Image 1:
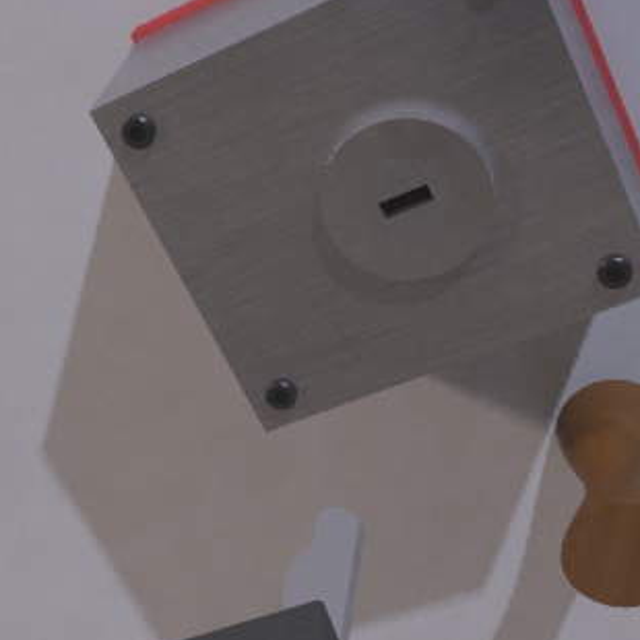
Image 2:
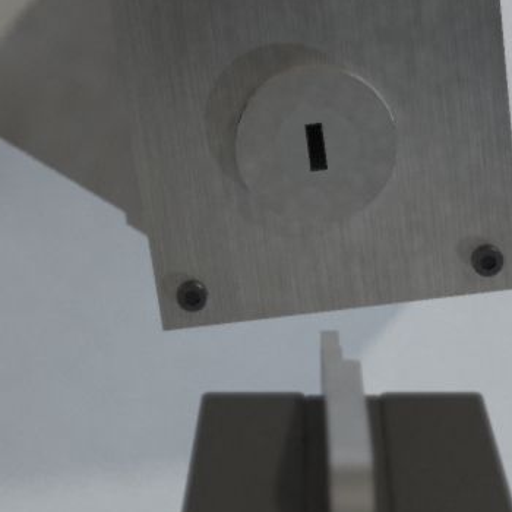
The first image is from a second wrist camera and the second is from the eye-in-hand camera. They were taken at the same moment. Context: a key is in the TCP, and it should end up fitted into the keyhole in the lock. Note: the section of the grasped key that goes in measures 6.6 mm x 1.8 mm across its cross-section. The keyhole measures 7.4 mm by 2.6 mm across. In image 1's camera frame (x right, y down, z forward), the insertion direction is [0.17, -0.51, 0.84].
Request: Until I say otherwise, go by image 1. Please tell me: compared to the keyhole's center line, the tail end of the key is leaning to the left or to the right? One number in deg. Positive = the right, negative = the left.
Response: 0

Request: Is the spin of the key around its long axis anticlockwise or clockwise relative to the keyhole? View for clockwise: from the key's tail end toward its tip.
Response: clockwise

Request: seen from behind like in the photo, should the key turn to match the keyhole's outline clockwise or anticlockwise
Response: anticlockwise

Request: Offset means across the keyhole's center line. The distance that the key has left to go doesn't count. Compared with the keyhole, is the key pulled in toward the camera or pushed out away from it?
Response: Pushed out

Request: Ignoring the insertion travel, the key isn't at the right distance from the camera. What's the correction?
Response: Bring it closer to the camera.

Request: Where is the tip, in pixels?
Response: (332, 515)

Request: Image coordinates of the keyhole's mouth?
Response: (406, 201)

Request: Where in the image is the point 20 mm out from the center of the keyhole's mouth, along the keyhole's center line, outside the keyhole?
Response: (396, 261)

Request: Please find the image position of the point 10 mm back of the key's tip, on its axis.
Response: (321, 575)

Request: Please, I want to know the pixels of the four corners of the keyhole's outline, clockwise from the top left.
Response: (378, 203), (427, 183), (434, 199), (385, 219)

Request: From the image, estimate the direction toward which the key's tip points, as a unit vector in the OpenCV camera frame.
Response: [0.17, -0.51, 0.84]

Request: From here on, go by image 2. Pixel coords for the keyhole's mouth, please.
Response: (316, 147)

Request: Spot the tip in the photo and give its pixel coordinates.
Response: (329, 339)

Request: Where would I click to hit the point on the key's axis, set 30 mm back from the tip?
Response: (339, 483)

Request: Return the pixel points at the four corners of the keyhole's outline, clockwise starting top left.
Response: (304, 124), (321, 122), (327, 169), (310, 171)

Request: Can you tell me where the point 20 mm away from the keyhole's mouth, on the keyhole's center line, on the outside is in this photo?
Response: (319, 187)

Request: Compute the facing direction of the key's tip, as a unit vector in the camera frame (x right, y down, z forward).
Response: [0.00, -0.29, 0.96]

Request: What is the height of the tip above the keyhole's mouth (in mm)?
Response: 77.8 mm

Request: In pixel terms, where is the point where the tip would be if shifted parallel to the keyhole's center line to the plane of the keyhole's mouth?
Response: (313, 131)

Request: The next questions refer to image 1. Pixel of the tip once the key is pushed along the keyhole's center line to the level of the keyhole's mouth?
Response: (390, 208)
